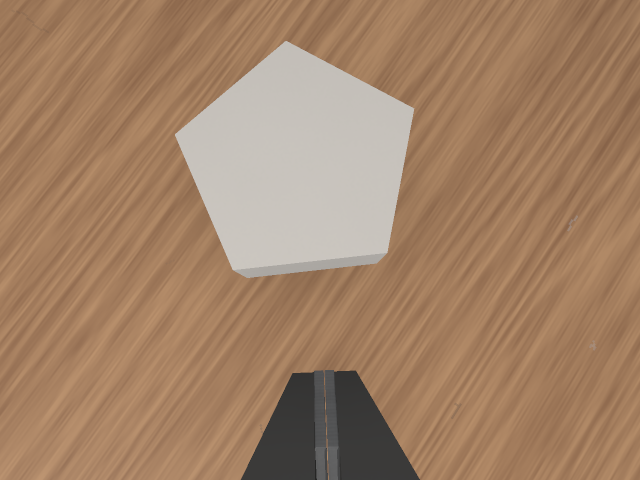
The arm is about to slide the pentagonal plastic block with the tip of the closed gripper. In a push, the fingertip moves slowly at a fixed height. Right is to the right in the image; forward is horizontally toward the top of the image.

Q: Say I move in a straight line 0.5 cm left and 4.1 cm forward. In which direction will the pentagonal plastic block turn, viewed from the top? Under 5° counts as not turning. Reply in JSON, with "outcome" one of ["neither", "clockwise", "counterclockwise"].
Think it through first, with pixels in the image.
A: The push goes from (324, 386) to (304, 229).
In the image, it goes mostly up.
The center of mass is at (300, 172). Projected to the push's height, it's at (301, 179).
The push's line passes through the center of mass.
Pushing up, through the center of mass, slides it with almost no turn.
Answer: {"outcome": "neither"}

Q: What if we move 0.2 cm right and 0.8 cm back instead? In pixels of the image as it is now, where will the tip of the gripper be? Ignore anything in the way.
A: (333, 419)

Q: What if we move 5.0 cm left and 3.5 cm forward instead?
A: (138, 251)
